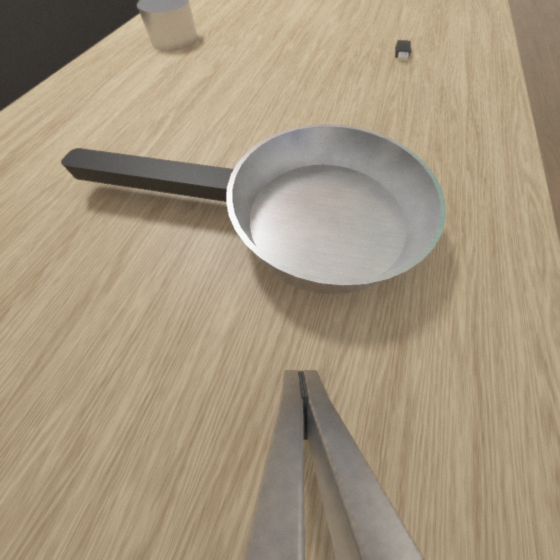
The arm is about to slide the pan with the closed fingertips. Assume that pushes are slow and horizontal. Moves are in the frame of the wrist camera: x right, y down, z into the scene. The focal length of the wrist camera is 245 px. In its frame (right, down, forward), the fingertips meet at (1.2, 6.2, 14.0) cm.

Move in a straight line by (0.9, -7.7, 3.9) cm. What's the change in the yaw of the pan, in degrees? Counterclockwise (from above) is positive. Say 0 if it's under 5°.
0

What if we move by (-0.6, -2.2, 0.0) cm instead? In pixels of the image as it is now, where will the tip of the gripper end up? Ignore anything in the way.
(290, 349)

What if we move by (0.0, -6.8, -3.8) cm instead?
(308, 265)

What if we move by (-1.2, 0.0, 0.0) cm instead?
(280, 388)

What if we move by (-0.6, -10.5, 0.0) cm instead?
(290, 204)
